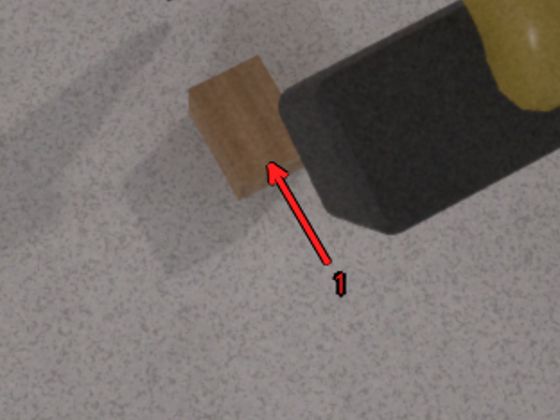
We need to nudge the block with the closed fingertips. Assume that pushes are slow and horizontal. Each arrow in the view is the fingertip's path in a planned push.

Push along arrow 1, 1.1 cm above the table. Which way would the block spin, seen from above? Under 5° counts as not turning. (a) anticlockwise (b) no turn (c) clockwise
b

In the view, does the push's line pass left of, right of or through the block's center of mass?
Through it

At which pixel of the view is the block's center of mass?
(248, 129)

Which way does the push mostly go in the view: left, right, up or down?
up
